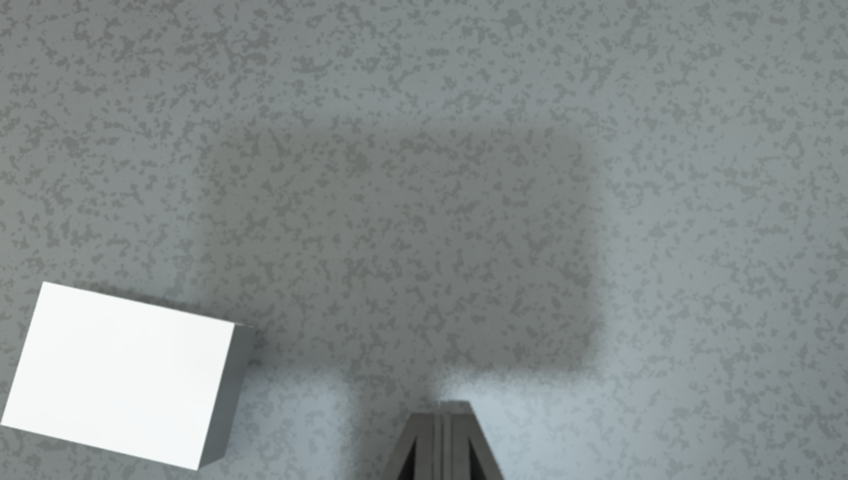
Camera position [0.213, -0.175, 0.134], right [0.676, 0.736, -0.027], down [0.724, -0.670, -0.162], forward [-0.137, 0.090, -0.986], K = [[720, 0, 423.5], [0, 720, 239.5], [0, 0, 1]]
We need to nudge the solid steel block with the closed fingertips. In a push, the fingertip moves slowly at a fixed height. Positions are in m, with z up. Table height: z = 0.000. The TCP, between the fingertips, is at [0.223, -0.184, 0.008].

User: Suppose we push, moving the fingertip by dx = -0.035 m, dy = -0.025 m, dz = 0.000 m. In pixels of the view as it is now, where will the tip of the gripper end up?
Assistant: [200, 388]

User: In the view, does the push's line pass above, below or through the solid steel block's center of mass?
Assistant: Through it

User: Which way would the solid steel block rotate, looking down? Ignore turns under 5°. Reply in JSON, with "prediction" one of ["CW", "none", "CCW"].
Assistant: {"prediction": "none"}

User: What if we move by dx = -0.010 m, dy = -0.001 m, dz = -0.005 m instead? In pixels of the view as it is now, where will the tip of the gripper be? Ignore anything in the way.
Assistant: [399, 401]
